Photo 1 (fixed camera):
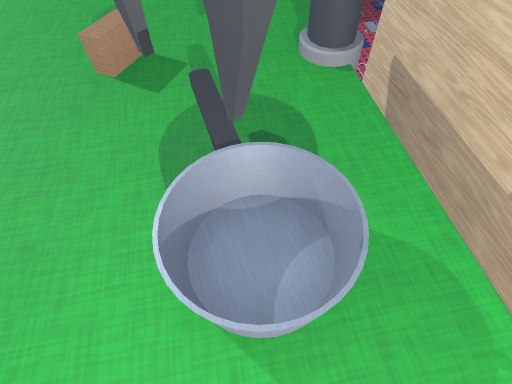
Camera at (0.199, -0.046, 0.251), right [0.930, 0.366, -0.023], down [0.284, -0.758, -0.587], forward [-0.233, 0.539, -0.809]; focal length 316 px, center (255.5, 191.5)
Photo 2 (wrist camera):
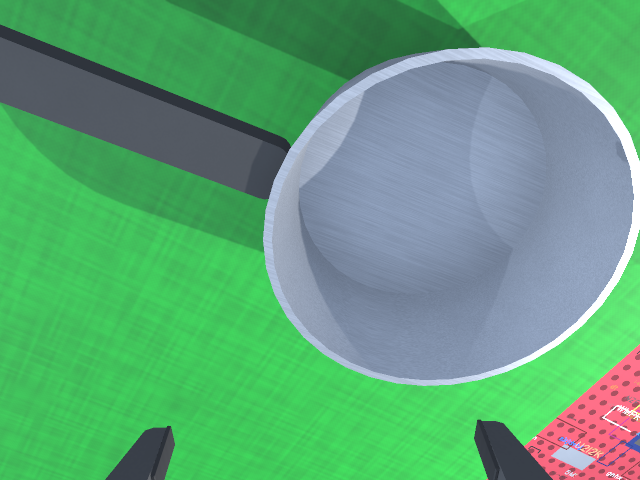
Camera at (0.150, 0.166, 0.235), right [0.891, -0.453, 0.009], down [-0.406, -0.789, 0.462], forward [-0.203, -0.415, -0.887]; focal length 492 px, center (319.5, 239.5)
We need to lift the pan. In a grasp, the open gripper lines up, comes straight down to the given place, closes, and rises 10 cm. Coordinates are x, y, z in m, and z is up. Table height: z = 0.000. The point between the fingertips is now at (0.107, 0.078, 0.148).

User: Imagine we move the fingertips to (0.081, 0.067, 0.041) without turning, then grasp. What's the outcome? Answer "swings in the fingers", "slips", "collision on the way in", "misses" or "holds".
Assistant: swings in the fingers

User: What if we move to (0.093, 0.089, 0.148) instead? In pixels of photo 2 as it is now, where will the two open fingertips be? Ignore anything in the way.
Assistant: (98, 422) and (405, 416)

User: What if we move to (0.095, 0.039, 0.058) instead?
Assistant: (251, 334) and (418, 331)

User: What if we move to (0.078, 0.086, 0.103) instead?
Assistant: (120, 336) and (344, 331)

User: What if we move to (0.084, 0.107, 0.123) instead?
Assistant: (67, 321) and (335, 316)

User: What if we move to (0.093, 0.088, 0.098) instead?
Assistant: (159, 306) and (382, 302)

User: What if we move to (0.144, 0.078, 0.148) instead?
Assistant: (304, 383) and (625, 377)
